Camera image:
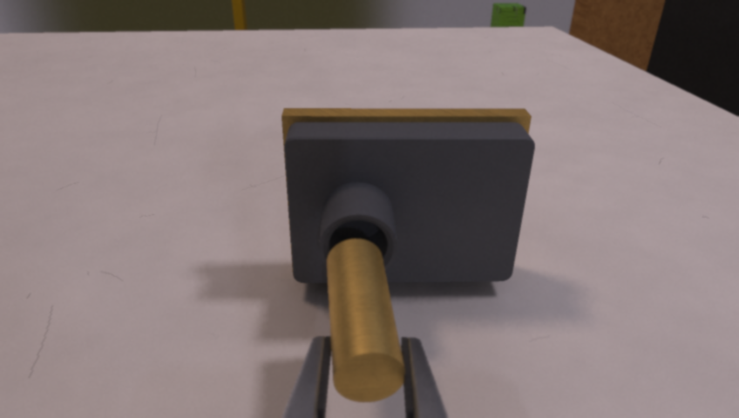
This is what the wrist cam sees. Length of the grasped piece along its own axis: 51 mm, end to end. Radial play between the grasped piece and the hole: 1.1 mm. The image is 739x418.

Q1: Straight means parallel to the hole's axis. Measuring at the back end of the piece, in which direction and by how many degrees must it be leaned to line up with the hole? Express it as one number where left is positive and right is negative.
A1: +4°
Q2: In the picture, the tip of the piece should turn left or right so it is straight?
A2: right
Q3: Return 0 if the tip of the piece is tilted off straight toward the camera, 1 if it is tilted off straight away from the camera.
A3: 0
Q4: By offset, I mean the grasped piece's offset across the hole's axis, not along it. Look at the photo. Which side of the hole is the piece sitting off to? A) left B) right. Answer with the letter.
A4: A
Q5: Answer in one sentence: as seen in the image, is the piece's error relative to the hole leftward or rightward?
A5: Its error is leftward.
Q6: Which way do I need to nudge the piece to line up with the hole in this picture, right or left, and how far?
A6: Right, 1.4 mm
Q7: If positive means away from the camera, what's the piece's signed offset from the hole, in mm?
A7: -1.0 mm
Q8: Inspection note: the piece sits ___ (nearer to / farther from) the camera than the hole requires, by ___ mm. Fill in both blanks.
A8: Nearer to, 1.0 mm
